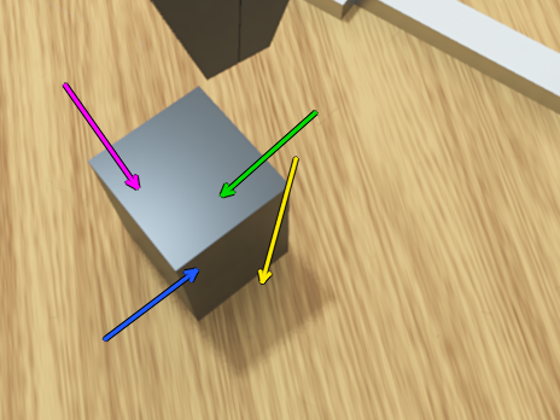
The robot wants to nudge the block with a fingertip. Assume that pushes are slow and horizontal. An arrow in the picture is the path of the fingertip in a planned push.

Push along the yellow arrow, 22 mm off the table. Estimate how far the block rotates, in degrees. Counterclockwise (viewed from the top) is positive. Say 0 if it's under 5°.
-45
